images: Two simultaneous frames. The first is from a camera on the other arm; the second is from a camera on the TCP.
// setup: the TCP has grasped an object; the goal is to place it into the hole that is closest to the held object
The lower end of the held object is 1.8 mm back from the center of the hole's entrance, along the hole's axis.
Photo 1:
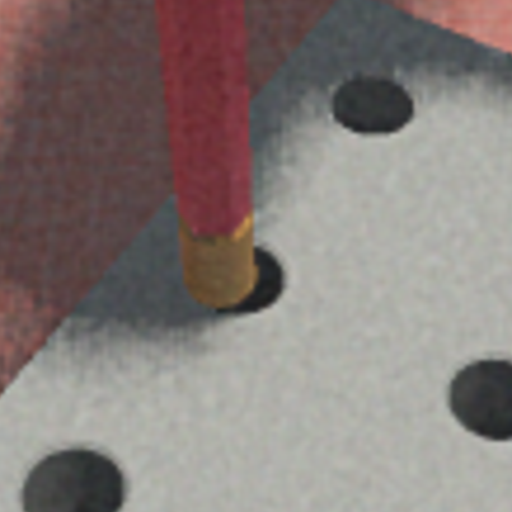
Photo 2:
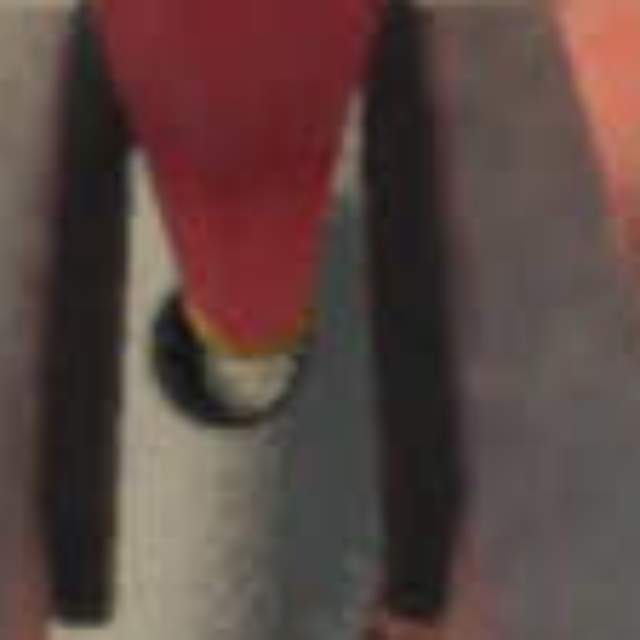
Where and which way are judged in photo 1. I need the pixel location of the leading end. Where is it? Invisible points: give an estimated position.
(219, 282)

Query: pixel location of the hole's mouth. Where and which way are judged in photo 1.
(238, 275)

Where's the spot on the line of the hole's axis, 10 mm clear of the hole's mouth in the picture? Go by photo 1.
(237, 218)

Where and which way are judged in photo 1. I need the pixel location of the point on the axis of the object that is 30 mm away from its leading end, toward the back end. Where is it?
(207, 104)

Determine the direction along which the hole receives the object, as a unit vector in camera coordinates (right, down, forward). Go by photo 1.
[-0.02, 0.63, 0.77]

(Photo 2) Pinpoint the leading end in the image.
(248, 301)

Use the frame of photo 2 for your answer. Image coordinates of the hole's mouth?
(228, 347)

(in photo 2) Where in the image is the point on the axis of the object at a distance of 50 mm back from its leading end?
(248, 205)

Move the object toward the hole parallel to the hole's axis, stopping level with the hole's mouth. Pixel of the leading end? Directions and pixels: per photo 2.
(249, 301)

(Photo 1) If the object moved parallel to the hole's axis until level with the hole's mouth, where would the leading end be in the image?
(220, 292)

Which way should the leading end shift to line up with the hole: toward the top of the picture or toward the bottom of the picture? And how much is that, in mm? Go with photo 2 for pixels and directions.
Down, 3 mm

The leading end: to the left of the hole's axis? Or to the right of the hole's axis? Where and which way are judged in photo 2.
Right

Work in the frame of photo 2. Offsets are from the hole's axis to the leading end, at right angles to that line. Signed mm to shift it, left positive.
1 mm

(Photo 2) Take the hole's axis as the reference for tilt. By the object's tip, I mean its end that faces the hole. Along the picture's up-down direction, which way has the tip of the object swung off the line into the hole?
Downward
